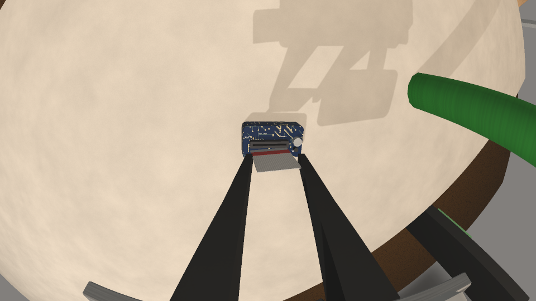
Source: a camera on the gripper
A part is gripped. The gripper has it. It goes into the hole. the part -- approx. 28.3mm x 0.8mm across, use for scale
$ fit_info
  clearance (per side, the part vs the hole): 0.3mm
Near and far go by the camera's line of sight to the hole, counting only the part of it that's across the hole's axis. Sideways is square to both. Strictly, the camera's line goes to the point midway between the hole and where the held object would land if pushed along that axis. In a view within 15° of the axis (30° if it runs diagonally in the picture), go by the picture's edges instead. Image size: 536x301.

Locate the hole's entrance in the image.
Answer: [269, 144]

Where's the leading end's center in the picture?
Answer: [268, 149]

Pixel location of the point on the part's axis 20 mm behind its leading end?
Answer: [274, 160]

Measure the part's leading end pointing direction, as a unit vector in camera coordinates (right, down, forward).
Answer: [-0.20, -0.38, 0.90]

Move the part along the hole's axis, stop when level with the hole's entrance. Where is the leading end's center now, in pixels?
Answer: [264, 141]

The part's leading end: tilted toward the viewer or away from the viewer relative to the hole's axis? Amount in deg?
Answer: 0°

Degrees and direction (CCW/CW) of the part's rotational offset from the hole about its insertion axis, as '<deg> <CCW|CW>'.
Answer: 3 CCW

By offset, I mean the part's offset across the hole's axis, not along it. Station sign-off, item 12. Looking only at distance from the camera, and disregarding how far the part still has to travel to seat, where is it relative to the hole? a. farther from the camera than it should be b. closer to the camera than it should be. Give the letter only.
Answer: b

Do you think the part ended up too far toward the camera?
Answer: Yes
